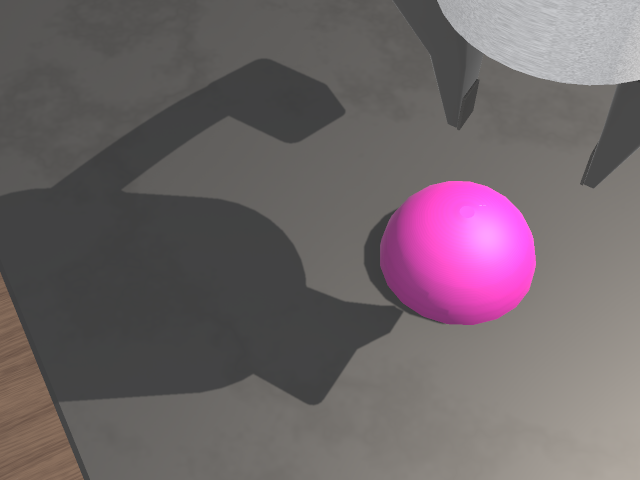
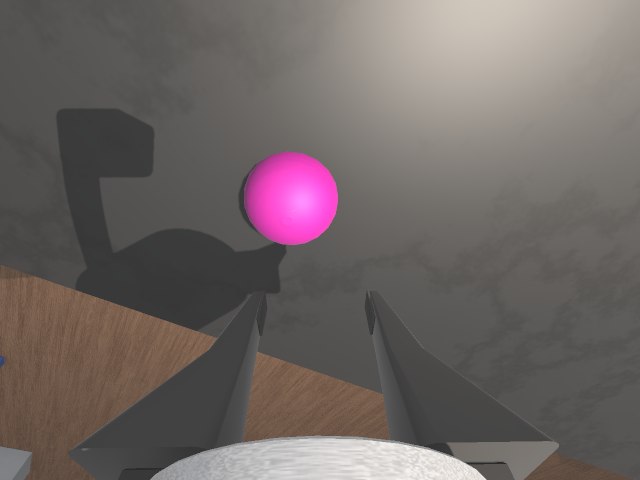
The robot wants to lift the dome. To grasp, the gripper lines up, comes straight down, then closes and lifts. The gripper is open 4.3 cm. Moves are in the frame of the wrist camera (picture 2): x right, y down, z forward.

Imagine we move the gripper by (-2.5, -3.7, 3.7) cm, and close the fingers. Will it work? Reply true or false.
false

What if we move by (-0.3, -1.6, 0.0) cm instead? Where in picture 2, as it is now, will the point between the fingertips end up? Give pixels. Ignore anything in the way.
(308, 263)

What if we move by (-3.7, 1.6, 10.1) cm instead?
(271, 292)

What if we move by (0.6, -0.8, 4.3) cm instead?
(327, 269)

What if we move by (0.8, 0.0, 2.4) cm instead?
(331, 289)

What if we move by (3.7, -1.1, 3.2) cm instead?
(385, 267)

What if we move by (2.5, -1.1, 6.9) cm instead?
(353, 261)
